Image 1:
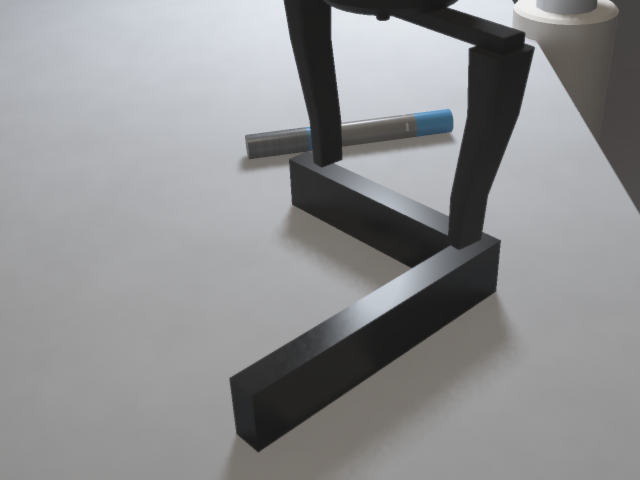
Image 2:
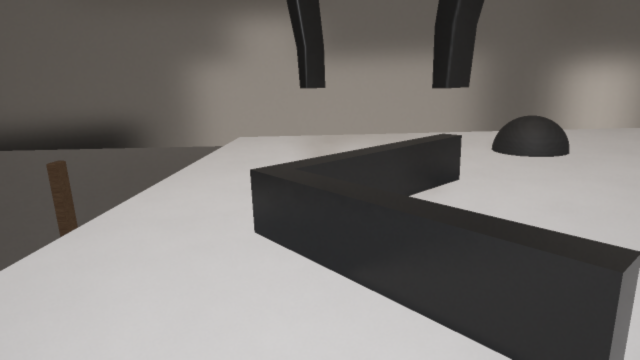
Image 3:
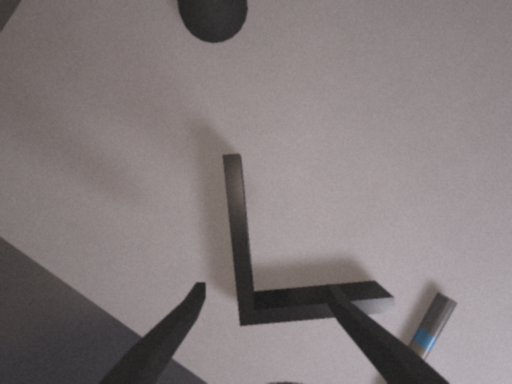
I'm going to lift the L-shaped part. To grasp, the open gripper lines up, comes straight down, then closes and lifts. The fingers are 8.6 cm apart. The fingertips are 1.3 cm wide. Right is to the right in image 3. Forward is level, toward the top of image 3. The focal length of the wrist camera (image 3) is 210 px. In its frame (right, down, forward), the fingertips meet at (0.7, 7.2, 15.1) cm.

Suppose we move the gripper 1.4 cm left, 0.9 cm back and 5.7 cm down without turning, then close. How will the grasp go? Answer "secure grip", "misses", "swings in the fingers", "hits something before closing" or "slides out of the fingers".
secure grip
